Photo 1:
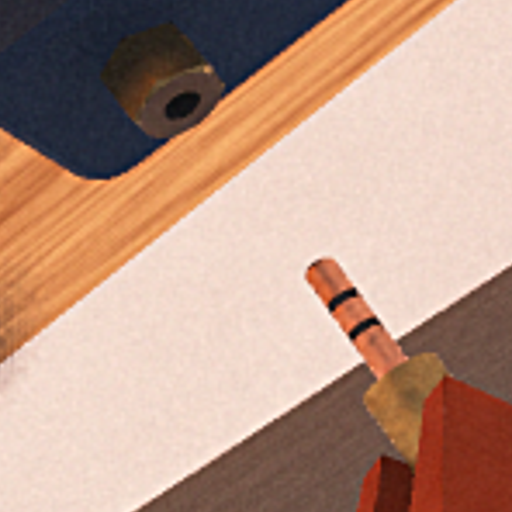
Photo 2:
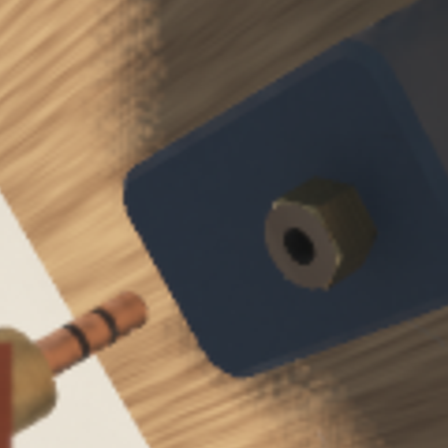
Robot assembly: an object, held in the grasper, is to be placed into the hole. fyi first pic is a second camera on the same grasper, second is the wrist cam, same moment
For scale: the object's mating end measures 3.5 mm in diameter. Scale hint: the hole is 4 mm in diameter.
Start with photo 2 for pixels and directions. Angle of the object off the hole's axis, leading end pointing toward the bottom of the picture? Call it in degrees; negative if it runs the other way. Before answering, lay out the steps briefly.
Leading end at (137, 306)
10 mm back along its center line: (56, 352)
If it were straight, that would be at (56, 356)
The difference has a component of 3.0 px toward the top of the picture
At about 11.73 px/mm, that's 3.0 / 11.73 = 0.3 mm
Its rear end leans asin(0.3 / 10) = 2° that way, so its leading end points toward the bottom of the picture
Answer: +2

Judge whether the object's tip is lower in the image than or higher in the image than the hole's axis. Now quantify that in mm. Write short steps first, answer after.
Leading end at (137, 306), hole at (299, 246)
Gap along the axis ≈ 19.5 mm
Pushed straight in, it lands at (281, 218)
Its miss has a component of 33.2 px toward the top of the picture
Scale that way ≈ 10.52 px/mm
Offset = 33.2 / 10.52 = 3.2 mm
Answer: higher, 3.2 mm

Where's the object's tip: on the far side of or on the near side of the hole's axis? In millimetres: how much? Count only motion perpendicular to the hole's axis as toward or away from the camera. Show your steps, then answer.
Photo 2: leading end at (137, 306), hole at (299, 246)
Photo 1: leading end at (317, 265), hole at (182, 105)
Let g be the gap along the axis, d the offset away from photo 2's camera, and s the offset downward in photo 2
s ≈ -3.2 mm
In photo 2 it looks 15.0 mm out along the axis: 0.76 g + 0.65 d + 0.01 s = 15.0
In photo 1 it looks 0.8 mm across the axis (right is positive): 0.98 d - 0.19 s = 0.8
Solving: g = 19.6 mm, d = 0.2 mm
Answer: far side, 0.2 mm

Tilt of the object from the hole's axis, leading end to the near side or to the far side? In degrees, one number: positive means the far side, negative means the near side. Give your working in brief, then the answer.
If it were straight, the object would be seen about 55° from end-on
It's seen about 53° from end-on
Its rear end leans 55 - 53 = 2° to the near side, so its leading end points to the far side
Answer: +2
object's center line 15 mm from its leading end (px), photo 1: (405, 386)
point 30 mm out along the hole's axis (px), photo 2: (72, 390)
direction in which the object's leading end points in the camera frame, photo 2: [0.68, -0.46, 0.58]
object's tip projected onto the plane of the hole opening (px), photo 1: (199, 114)
